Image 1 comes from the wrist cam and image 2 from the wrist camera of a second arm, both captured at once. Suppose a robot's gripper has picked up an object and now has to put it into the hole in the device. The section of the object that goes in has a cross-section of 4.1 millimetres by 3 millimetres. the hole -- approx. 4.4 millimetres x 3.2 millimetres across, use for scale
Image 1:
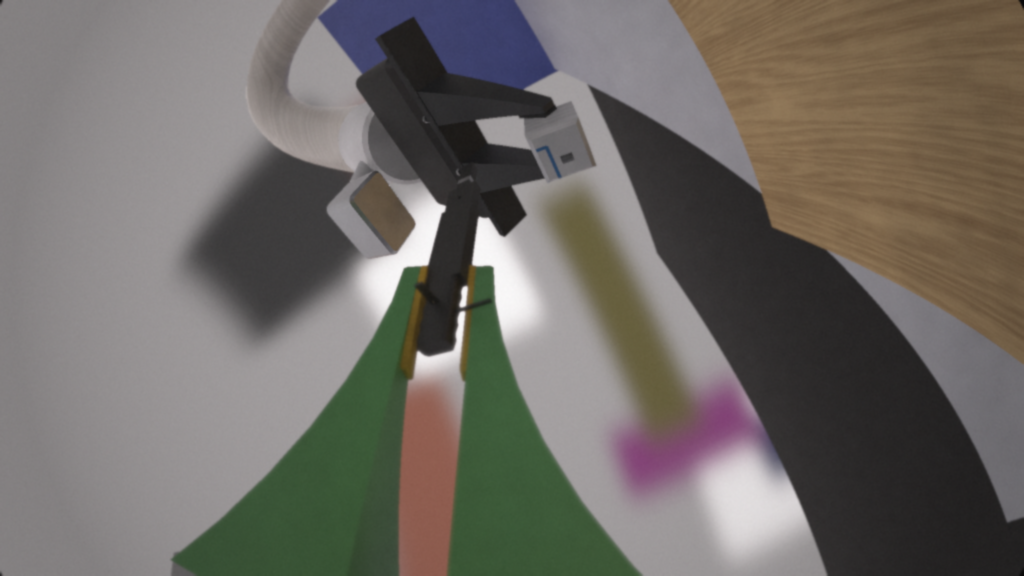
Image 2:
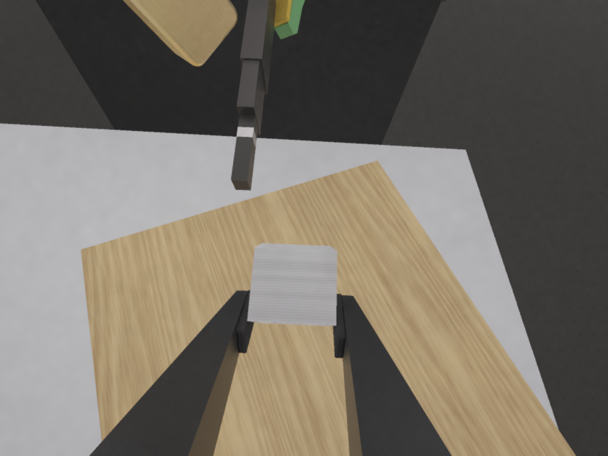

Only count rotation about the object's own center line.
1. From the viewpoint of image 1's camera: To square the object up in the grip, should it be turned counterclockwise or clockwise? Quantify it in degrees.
26° clockwise

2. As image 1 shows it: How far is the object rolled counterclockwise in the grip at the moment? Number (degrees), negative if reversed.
26

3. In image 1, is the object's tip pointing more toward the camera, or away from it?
Away
